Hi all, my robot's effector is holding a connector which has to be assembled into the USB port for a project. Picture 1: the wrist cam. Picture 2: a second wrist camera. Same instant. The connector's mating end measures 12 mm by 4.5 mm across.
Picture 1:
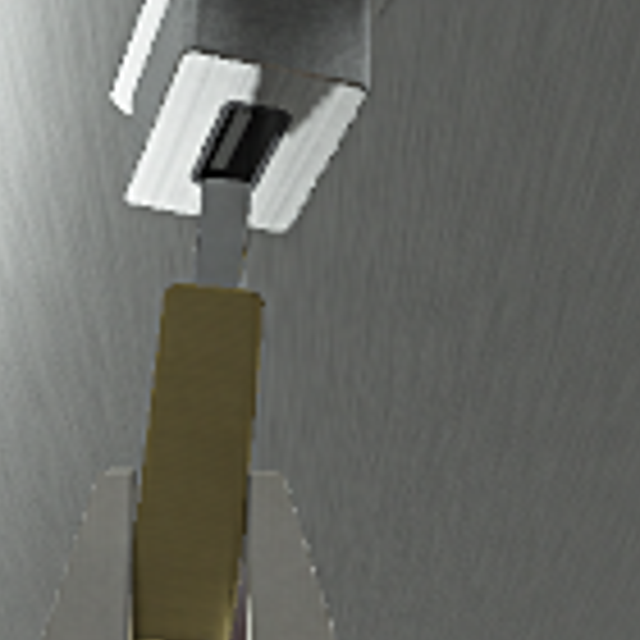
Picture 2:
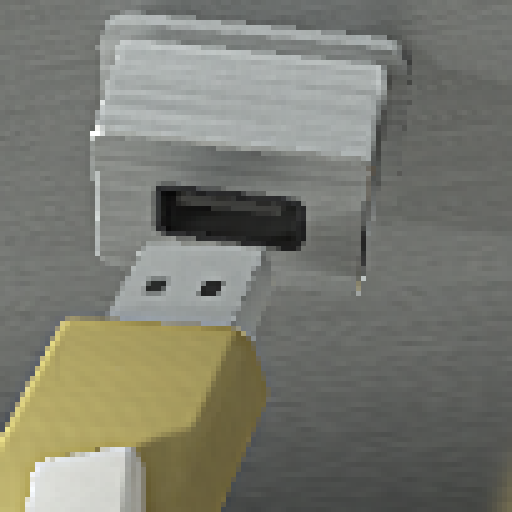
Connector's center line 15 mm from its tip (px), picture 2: (153, 381)
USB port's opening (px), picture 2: (228, 217)
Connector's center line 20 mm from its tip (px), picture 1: (205, 403)
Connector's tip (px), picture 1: (227, 207)
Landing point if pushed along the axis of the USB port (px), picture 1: (230, 150)
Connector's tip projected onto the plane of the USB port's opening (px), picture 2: (222, 210)
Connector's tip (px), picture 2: (210, 262)
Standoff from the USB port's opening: 6.7 mm
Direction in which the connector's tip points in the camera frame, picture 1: [0.11, -0.93, 0.35]
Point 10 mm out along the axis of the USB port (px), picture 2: (210, 294)
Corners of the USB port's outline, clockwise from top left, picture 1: (231, 104), (285, 115), (246, 190), (195, 180)
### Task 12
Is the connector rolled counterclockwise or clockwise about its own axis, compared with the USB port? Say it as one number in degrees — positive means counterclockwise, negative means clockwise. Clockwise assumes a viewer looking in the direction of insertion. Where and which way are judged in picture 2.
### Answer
15
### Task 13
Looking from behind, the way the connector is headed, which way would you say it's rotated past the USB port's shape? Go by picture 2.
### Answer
Counterclockwise.
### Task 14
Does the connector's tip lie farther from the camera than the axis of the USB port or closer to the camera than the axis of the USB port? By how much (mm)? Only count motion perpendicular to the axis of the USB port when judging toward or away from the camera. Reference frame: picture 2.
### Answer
0.6 mm closer
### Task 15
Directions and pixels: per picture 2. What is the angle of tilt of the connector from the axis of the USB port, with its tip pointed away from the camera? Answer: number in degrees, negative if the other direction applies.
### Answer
-1
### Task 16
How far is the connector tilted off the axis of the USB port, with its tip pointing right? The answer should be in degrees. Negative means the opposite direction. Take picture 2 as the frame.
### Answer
9
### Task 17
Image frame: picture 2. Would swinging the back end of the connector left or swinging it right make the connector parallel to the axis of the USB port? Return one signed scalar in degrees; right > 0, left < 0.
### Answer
9
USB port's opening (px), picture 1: (239, 149)
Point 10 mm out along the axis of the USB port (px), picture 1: (234, 234)
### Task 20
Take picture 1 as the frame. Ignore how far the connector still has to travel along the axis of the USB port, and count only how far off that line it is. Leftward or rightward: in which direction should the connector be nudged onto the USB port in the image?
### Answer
Rightward
